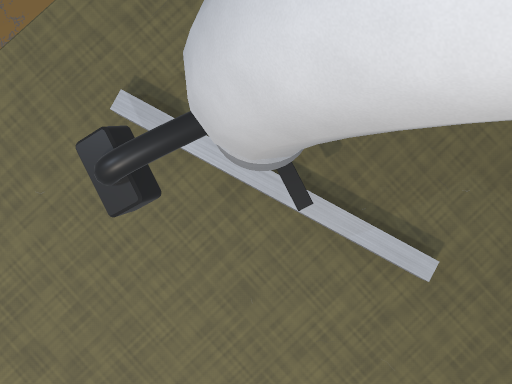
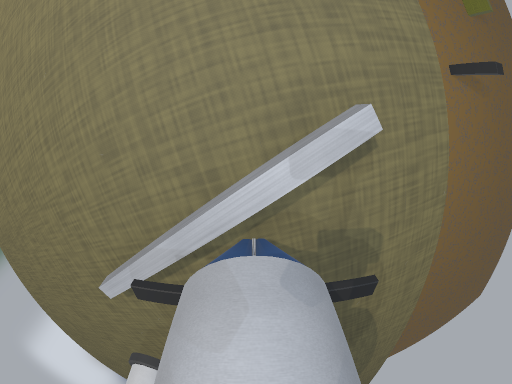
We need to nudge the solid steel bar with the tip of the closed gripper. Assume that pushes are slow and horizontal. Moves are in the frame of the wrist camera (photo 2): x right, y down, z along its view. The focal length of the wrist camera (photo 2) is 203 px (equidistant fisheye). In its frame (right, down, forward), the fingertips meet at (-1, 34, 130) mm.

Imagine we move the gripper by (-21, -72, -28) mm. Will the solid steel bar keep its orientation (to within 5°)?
No.

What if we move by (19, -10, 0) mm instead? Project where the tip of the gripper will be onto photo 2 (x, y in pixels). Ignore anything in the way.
(283, 228)

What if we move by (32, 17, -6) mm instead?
(302, 269)

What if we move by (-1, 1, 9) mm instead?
(252, 242)

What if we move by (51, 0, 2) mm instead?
(327, 240)
